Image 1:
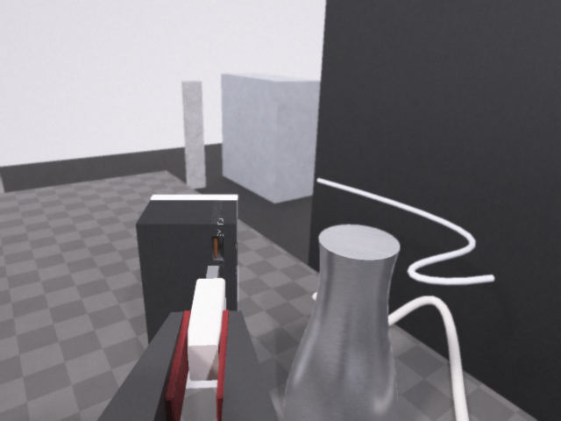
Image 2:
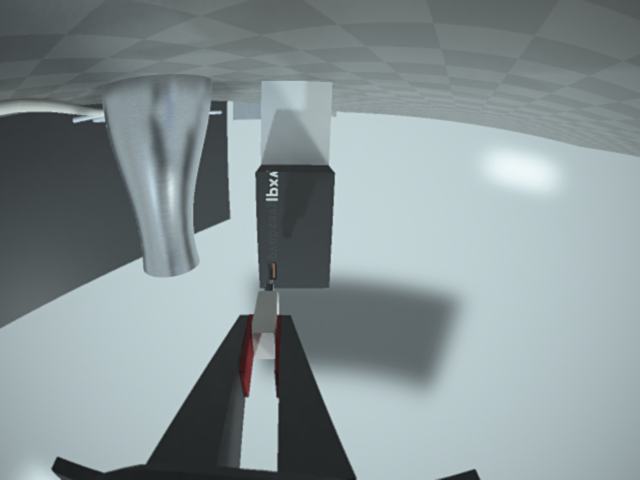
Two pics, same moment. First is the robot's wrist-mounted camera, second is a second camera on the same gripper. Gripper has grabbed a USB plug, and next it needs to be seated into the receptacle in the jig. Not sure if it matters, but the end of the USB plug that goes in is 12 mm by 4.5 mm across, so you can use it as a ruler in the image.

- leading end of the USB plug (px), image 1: [213, 278]
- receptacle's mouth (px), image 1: [217, 248]
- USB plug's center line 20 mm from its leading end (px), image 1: [210, 309]
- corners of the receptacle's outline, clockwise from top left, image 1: [212, 236], [222, 236], [223, 260], [212, 260]
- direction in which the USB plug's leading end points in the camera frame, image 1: [-0.08, -0.41, 0.91]
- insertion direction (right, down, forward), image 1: [-0.08, -0.37, 0.92]
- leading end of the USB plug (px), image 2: [270, 292]
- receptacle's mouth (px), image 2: [272, 271]
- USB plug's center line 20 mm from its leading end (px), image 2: [267, 312]
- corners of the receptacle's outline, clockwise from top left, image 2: [268, 262], [276, 262], [276, 279], [268, 279]
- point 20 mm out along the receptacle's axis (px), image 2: [270, 287]
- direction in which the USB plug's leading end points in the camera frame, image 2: [-0.09, -0.33, 0.94]
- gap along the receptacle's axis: 25.9 mm
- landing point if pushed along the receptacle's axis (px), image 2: [272, 270]
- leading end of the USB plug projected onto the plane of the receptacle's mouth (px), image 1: [217, 248]

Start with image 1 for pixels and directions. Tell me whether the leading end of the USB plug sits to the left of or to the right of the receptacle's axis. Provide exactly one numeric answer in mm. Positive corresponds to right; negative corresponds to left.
0.0

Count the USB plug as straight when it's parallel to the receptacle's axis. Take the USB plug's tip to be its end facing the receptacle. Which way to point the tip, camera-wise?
Away from the camera.

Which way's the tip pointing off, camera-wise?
Toward the camera.
